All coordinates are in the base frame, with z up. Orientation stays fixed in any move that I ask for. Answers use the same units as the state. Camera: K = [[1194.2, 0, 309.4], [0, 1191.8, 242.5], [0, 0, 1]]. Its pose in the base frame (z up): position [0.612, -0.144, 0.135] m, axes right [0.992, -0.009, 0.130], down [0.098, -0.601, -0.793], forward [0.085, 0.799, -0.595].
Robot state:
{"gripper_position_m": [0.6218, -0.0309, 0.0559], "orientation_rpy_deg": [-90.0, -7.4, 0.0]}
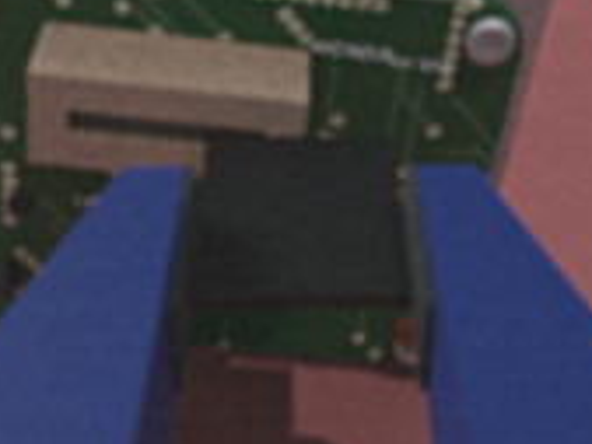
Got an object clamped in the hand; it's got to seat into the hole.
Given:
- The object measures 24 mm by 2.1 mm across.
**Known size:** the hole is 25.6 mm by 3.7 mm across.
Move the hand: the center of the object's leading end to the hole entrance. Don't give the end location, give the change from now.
[-0.0172, 0.0017, -0.0017]
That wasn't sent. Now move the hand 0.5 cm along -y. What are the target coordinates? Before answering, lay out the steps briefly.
Now at [0.6218, -0.0309, 0.0559]
Move by [0.0000, -0.0050, 0.0000]
x: 0.6218 + 0.0000 = 0.6218
y: -0.0309 - 0.0050 = -0.0359
z: 0.0559 + 0.0000 = 0.0559
Answer: [0.6218, -0.0359, 0.0559]
